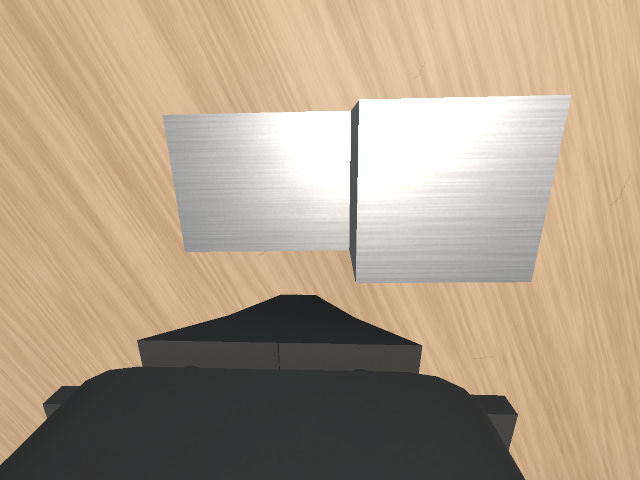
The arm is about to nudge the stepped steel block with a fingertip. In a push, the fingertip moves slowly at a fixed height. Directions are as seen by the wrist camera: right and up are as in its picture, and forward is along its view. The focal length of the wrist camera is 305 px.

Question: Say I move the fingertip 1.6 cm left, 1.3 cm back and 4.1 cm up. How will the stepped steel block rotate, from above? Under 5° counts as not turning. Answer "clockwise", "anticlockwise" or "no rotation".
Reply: clockwise

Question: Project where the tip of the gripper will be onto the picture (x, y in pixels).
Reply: (248, 193)

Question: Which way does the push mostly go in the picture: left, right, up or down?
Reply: up

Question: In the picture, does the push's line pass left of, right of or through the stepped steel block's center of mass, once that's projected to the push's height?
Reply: Left of it

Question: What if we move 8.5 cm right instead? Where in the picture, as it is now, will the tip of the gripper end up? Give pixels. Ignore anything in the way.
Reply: (525, 308)

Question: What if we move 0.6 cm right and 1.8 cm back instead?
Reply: (315, 321)

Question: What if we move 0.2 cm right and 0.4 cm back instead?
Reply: (302, 311)

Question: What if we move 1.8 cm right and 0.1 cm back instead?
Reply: (348, 309)
